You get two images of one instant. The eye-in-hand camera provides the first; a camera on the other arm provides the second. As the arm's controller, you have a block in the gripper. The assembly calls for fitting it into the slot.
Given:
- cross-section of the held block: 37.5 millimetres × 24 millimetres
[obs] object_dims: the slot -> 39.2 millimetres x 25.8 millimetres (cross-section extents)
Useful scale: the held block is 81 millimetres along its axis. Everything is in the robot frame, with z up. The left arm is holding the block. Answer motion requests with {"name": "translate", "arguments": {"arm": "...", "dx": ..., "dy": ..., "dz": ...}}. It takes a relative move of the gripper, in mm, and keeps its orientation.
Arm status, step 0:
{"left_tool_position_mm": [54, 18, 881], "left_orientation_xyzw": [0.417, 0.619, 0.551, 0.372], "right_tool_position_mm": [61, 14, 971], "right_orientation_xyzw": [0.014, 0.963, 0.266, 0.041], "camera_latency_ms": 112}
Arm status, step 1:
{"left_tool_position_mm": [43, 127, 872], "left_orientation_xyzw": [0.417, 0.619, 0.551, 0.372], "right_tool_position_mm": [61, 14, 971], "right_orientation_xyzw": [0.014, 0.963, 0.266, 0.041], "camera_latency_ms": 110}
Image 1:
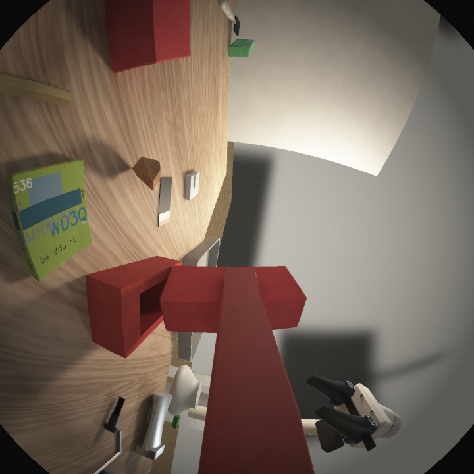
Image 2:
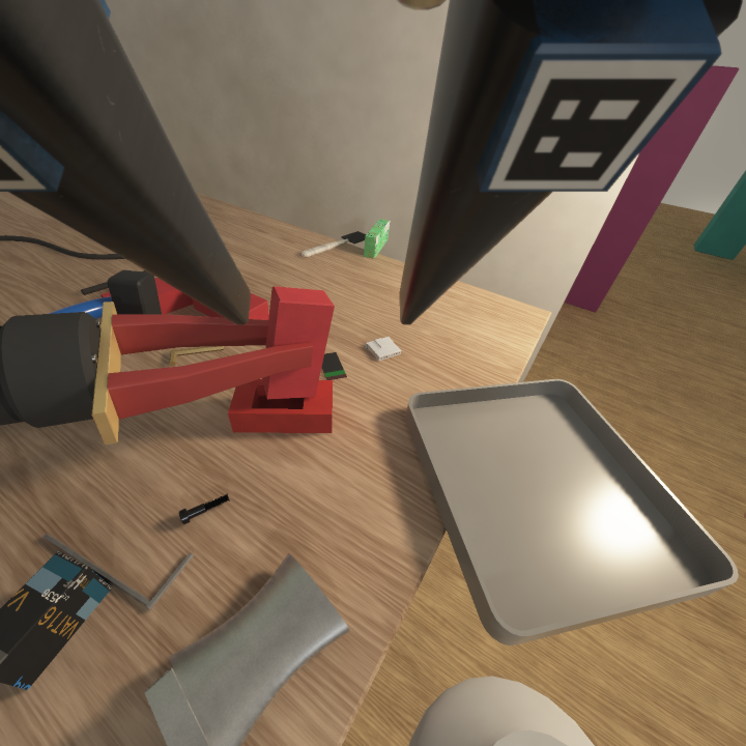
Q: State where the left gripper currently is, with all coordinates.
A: [43, 127, 872]
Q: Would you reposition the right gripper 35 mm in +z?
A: {"name": "translate", "arguments": {"arm": "right", "dx": 0, "dy": 0, "dz": 35}}
